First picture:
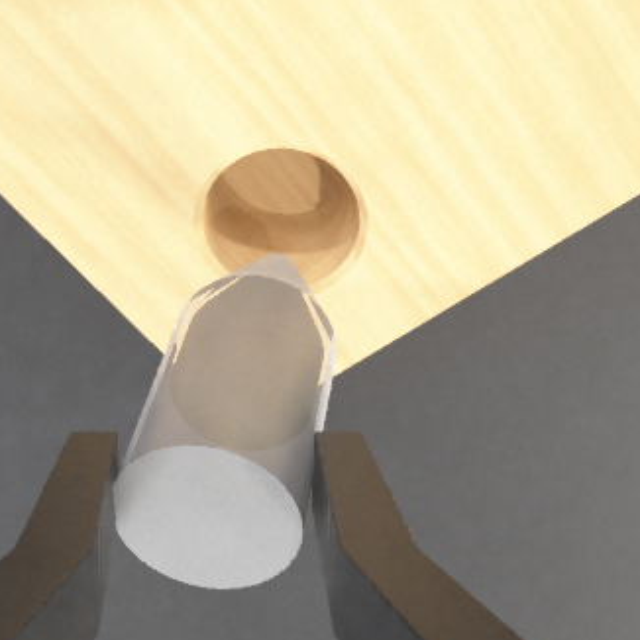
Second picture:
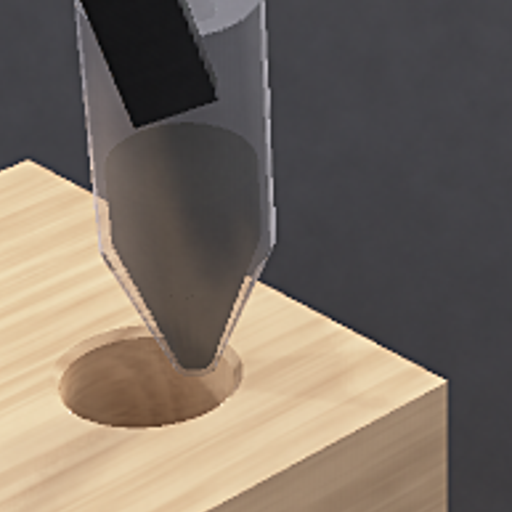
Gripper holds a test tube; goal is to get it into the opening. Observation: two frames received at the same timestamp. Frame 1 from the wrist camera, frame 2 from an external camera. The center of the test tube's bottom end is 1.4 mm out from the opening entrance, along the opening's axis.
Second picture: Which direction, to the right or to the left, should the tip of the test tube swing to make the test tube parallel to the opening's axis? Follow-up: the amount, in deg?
0 deg

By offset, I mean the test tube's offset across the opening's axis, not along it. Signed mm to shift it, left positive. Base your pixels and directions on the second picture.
6.6 mm

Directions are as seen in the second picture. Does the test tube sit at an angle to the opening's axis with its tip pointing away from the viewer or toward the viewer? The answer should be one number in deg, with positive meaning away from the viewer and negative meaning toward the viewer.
6

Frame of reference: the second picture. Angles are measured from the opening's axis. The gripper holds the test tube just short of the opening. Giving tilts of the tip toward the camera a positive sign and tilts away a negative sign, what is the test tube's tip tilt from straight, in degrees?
-6°
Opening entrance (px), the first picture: (280, 226)
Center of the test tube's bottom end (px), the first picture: (277, 269)
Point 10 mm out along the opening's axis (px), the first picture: (277, 261)
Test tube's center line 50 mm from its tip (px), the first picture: (214, 488)
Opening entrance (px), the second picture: (146, 374)
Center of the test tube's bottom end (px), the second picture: (195, 364)
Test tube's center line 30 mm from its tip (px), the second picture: (182, 173)
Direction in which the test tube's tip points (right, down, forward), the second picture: [0.03, 0.77, 0.64]
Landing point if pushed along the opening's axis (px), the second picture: (196, 372)
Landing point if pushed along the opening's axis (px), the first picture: (277, 265)
